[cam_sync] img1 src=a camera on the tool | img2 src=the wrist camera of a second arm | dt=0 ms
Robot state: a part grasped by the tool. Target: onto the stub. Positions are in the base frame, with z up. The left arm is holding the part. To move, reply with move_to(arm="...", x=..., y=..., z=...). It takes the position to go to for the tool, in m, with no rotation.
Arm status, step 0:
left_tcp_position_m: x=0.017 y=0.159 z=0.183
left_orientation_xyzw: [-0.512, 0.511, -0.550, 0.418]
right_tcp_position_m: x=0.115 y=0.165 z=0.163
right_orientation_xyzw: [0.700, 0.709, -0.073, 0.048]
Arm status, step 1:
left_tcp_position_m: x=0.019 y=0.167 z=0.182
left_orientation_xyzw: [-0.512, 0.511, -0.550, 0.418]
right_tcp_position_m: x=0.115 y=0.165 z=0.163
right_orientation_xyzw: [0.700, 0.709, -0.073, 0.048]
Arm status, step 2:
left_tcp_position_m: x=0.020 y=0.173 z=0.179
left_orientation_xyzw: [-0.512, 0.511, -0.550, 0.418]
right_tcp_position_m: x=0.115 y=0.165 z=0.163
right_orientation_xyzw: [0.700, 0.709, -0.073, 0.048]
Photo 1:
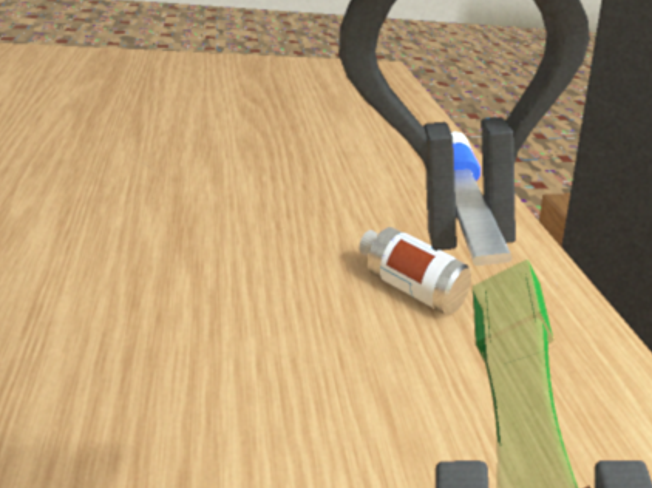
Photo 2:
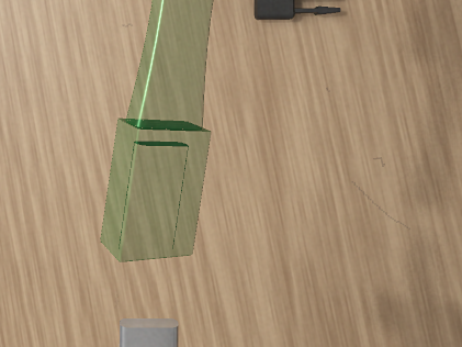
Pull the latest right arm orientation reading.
[0.700, 0.709, -0.073, 0.048]
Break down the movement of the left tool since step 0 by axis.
x=0.003 y=0.014 z=-0.004
